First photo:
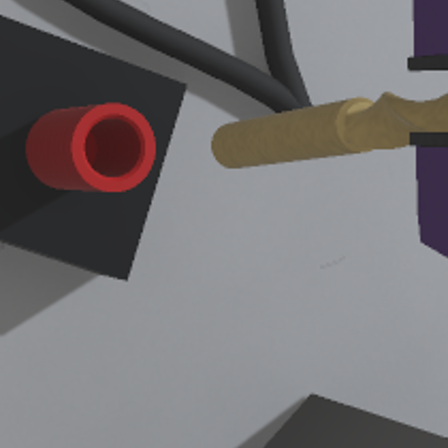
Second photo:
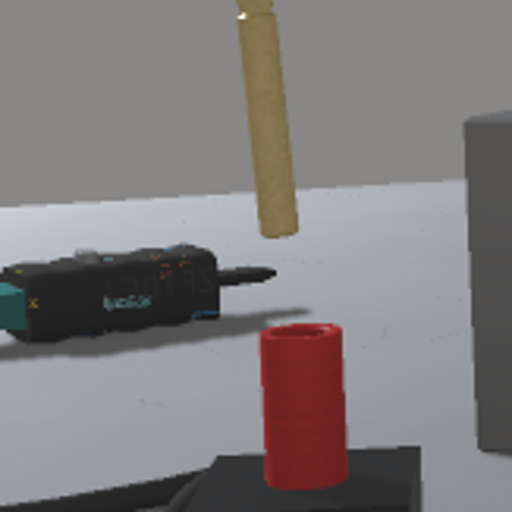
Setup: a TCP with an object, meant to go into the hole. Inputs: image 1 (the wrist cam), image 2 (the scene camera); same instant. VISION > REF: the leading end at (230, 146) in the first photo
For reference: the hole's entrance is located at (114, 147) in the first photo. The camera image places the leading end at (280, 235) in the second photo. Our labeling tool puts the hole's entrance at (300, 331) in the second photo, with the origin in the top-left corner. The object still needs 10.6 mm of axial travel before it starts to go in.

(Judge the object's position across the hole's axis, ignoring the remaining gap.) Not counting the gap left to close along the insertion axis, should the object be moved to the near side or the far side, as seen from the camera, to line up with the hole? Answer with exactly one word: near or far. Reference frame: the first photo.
near
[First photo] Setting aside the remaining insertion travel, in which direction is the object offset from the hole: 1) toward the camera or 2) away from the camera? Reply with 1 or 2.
2
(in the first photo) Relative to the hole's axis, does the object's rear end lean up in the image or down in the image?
Up
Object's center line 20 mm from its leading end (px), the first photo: (319, 131)
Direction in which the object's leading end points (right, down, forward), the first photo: [-0.28, 0.09, 0.96]
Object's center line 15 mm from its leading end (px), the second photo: (267, 117)
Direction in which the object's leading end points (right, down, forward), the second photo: [0.09, 0.99, 0.09]
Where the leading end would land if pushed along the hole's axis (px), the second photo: (284, 318)
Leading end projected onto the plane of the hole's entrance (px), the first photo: (192, 147)
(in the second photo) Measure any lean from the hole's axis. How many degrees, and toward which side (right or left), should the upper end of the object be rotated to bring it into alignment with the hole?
3° to the right
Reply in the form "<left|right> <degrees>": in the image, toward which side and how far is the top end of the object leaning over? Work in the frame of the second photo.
left 3
